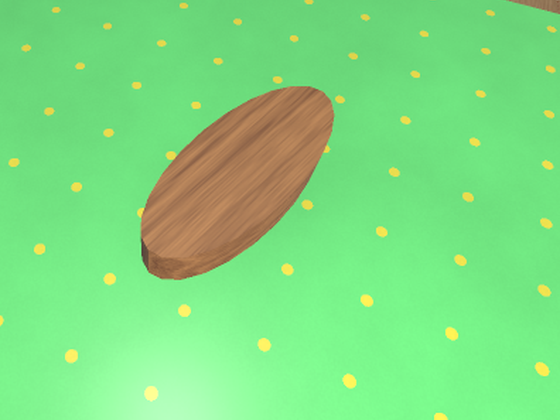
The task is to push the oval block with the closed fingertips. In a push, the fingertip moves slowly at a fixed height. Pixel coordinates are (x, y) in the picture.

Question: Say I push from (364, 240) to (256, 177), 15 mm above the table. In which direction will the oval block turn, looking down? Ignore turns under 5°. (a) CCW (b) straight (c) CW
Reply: b
